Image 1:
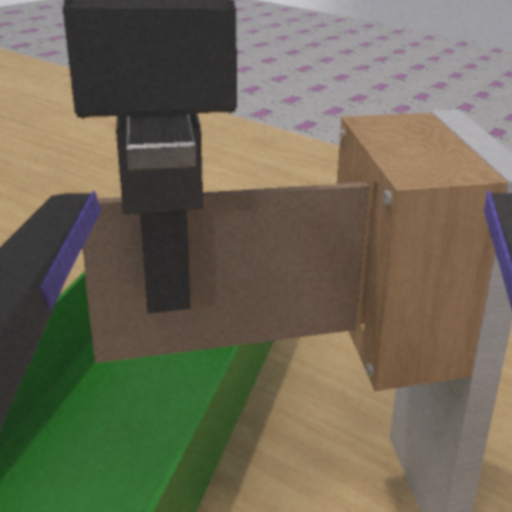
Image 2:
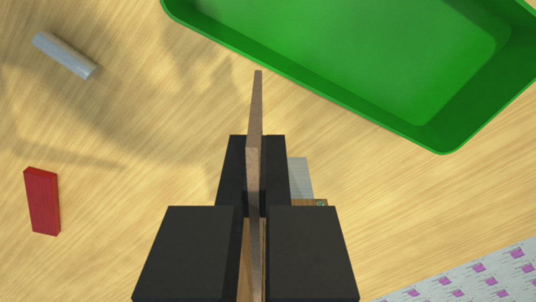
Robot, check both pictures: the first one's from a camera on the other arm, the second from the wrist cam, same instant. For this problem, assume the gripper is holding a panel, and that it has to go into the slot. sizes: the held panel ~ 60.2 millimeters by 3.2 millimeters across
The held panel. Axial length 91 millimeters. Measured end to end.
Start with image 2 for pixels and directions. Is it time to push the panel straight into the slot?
Yes. It's lined up and straight, so slide it straight in.
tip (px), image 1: (360, 259)
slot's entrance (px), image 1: (368, 258)
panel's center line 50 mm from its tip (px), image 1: (218, 273)
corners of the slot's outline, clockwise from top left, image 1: (373, 179), (377, 184), (363, 330), (360, 323)
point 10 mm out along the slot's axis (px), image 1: (341, 261)
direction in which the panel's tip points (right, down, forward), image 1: [0.96, -0.05, 0.28]
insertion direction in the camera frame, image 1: [0.96, -0.06, 0.28]
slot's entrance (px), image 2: (259, 256)
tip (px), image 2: (259, 253)
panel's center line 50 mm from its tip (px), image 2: (257, 185)
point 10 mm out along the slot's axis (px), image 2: (259, 245)
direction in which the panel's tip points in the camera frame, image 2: [0.00, 0.81, 0.58]
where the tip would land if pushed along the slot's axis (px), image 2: (259, 256)
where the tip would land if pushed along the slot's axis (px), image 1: (368, 259)
